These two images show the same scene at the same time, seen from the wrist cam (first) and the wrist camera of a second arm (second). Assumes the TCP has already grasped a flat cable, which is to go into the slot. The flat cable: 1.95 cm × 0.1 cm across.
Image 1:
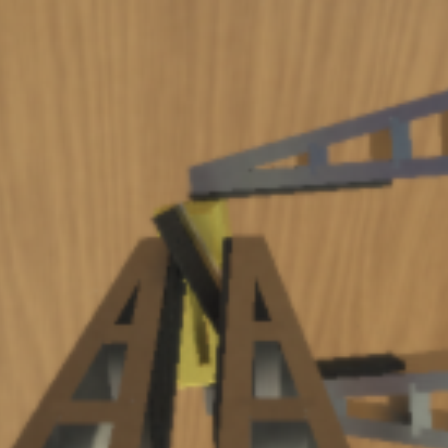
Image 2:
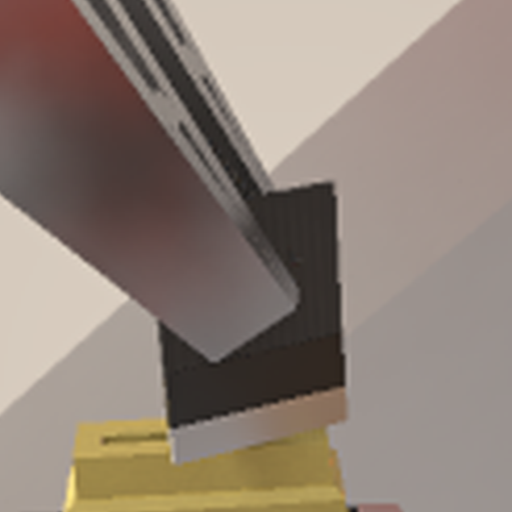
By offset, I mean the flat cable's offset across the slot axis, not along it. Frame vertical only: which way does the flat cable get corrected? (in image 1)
Toward the bottom

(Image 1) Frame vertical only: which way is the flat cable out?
Toward the top

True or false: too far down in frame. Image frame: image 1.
False

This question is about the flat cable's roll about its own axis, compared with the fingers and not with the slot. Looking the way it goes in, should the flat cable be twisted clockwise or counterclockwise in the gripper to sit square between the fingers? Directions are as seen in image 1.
It should be twisted clockwise in the gripper.

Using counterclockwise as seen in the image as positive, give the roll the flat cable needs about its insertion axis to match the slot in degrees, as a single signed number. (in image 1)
-21

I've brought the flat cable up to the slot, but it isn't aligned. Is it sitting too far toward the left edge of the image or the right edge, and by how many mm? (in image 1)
The right edge, 2.2 mm
